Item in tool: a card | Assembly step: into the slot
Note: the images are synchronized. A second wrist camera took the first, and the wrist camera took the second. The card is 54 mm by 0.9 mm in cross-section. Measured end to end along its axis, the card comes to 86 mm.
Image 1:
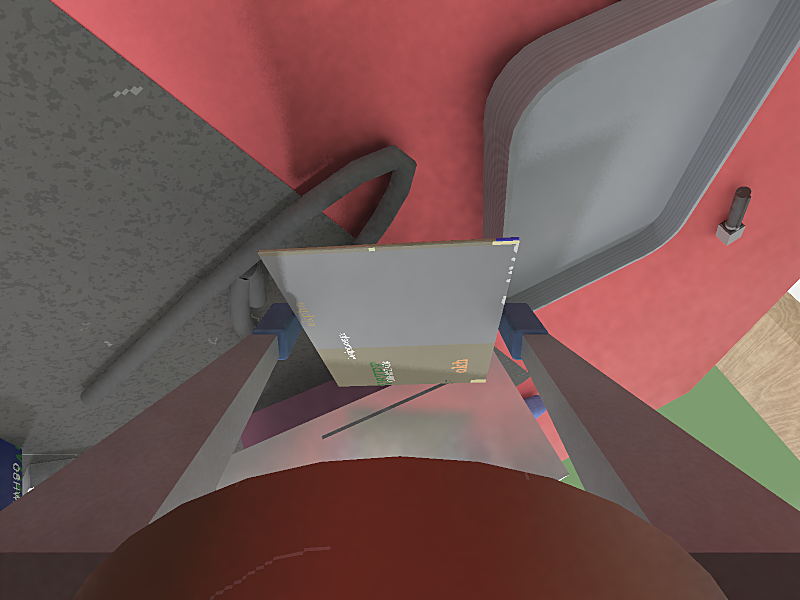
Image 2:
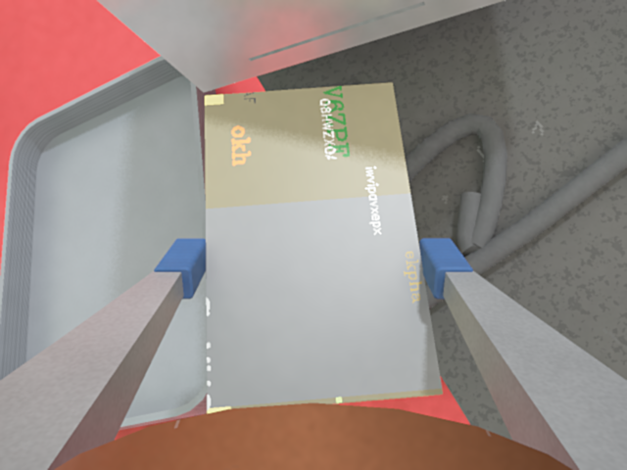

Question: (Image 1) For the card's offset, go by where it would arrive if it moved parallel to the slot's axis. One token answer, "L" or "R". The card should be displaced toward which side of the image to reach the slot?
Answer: L
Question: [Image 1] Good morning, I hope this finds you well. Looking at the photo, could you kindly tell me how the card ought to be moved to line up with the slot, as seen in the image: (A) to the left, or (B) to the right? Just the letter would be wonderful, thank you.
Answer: A
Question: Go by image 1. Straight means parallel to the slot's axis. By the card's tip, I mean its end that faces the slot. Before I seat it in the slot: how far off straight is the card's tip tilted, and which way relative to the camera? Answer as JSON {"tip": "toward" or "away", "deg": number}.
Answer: {"tip": "away", "deg": 1.7}
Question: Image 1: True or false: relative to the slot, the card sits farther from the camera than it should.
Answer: True
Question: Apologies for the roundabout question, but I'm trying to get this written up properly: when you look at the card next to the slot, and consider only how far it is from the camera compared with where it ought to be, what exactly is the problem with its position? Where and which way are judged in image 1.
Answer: It's too far from the camera
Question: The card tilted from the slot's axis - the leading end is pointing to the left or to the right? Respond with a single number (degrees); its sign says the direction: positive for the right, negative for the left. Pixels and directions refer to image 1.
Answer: 3.8
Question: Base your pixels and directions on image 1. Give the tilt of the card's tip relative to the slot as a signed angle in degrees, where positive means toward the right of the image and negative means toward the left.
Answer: +3.8°
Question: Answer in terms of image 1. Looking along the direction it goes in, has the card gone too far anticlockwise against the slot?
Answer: No
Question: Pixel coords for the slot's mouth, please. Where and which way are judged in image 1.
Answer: (387, 408)
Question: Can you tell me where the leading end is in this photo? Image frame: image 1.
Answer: (411, 383)
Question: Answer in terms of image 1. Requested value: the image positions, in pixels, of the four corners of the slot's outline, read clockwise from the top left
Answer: (323, 435), (446, 380), (447, 383), (325, 438)
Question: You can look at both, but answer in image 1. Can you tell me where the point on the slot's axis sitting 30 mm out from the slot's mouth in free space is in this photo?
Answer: (383, 380)
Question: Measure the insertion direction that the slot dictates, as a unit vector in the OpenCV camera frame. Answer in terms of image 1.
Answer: [0.02, 0.52, 0.85]
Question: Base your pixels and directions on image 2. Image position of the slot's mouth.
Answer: (330, 33)
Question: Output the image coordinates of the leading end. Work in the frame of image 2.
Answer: (299, 89)
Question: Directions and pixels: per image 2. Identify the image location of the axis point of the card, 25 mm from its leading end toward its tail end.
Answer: (305, 167)
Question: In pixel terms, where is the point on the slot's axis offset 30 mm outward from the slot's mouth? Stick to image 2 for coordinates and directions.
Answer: (333, 125)
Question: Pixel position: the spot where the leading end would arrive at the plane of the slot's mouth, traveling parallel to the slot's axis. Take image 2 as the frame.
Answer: (298, 44)
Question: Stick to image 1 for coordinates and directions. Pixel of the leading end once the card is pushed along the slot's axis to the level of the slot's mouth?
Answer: (411, 397)
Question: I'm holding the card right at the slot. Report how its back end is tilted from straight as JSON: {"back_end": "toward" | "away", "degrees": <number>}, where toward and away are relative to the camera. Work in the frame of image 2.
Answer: {"back_end": "toward", "degrees": 1.9}
